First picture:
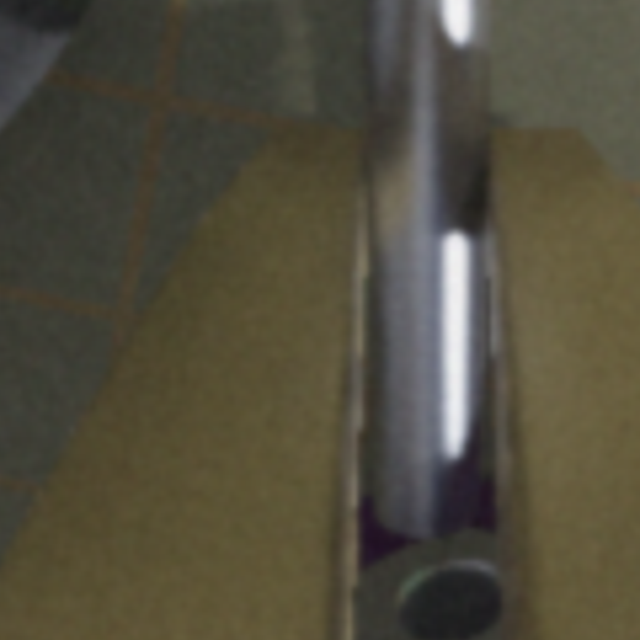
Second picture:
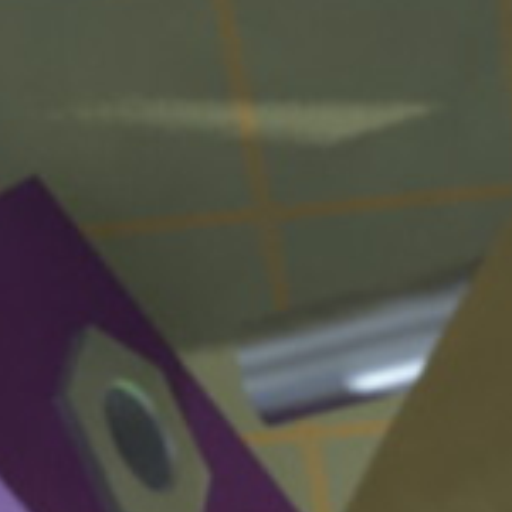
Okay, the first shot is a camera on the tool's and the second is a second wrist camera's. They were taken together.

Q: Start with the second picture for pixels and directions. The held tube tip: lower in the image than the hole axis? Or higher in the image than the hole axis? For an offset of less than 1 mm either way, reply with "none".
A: none
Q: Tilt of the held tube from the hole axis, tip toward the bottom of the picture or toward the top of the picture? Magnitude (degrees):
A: Up, 11°
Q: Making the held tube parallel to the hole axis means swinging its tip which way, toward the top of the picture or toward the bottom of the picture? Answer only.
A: Down
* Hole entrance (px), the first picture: (452, 600)
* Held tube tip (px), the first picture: (426, 501)
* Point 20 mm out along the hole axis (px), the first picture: (395, 392)
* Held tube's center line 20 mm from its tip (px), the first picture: (426, 278)
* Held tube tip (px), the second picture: (259, 373)
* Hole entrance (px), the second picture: (142, 436)
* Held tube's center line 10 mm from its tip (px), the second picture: (397, 337)
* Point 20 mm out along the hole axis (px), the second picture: (391, 312)
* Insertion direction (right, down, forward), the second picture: [-0.88, 0.43, 0.20]
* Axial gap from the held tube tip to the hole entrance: 9.5 mm
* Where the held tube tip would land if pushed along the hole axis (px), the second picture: (143, 431)
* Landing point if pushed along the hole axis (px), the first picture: (452, 594)
